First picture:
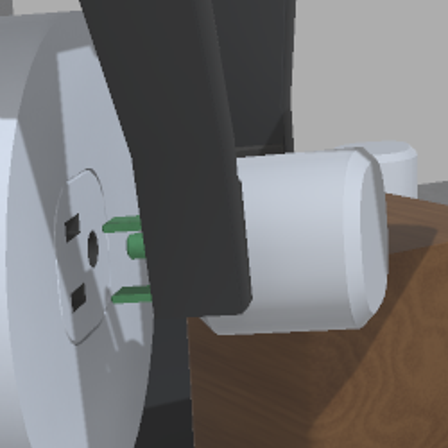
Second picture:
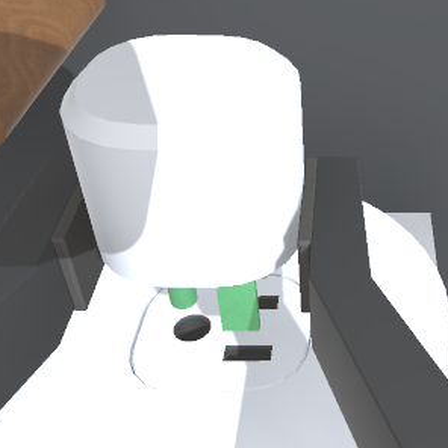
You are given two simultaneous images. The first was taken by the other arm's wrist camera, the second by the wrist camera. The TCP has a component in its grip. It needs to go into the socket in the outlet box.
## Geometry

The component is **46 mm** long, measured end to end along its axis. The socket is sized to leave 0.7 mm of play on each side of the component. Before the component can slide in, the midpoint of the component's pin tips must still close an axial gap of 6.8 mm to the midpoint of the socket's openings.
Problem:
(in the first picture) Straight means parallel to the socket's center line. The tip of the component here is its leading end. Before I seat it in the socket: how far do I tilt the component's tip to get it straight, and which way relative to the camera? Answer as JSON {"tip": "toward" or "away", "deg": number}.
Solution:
{"tip": "toward", "deg": 2.4}
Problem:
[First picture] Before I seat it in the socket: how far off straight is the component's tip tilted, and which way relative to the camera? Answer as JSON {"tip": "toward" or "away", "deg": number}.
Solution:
{"tip": "away", "deg": 2.4}
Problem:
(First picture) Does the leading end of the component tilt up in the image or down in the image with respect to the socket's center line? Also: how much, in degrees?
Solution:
down, 2.6°
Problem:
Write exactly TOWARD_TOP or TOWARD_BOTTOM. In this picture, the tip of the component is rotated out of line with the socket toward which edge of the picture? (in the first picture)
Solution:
TOWARD_BOTTOM
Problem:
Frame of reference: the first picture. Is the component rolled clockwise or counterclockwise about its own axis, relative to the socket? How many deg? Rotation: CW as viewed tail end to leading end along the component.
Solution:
0.0°
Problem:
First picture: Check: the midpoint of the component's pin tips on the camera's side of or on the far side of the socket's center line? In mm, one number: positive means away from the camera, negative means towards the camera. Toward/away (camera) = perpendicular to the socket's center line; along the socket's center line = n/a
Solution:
0.3
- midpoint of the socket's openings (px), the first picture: (83, 256)
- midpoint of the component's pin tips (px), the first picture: (119, 254)
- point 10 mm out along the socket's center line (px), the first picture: (136, 255)
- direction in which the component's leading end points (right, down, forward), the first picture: [-0.93, 0.00, 0.36]
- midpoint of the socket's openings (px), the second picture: (224, 327)
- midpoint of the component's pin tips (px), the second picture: (217, 301)
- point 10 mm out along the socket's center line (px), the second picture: (217, 287)
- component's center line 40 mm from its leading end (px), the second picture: (188, 112)
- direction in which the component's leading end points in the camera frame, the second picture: [-0.03, 0.78, 0.63]
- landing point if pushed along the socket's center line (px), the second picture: (222, 328)
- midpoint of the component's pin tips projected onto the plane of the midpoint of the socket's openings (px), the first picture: (84, 254)
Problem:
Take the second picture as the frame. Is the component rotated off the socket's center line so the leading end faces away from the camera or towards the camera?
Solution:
away
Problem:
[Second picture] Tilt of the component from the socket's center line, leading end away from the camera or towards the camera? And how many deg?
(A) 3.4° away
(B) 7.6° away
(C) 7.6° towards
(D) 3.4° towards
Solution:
A
